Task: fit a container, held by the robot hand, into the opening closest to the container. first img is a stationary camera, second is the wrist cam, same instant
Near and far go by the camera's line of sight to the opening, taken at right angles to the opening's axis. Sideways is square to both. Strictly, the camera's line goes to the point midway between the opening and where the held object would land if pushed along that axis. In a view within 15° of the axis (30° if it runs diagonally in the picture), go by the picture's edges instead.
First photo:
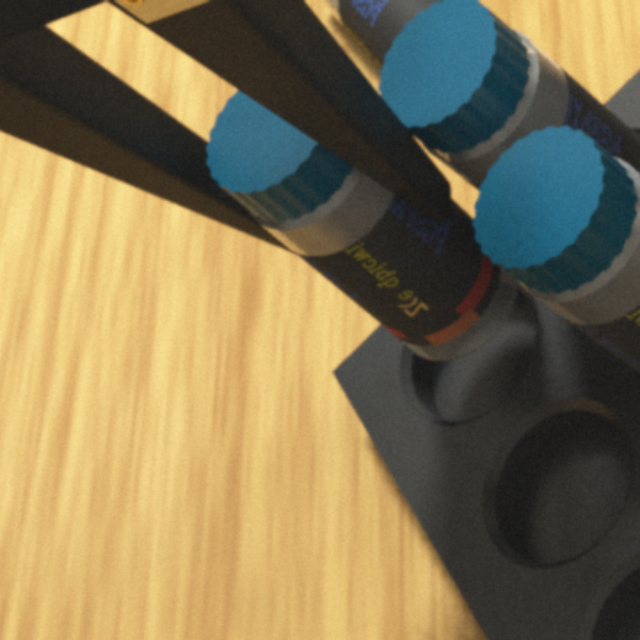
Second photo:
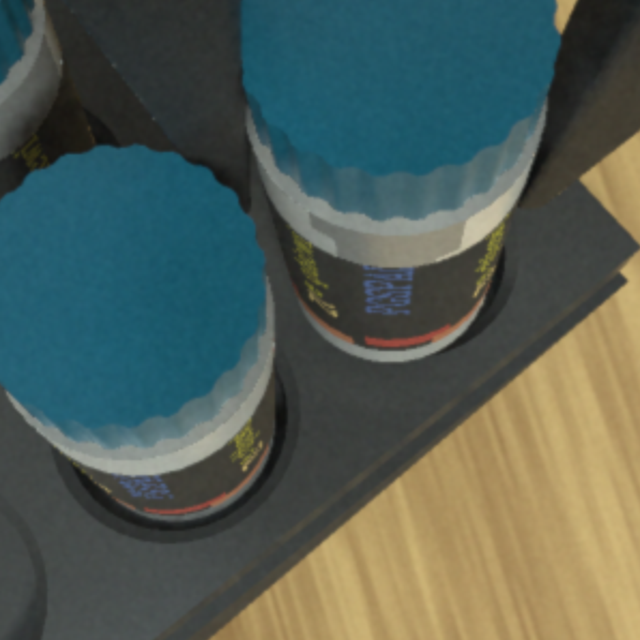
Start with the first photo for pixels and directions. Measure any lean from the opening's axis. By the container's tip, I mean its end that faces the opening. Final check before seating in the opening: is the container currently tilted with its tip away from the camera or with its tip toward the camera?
It is tilted with its tip 3.0° away from the camera.

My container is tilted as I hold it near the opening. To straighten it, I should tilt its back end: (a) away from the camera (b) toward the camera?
a

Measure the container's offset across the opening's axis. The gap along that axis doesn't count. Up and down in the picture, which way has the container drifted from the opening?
Up

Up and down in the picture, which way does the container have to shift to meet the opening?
Down

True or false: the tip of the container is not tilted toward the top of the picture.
True
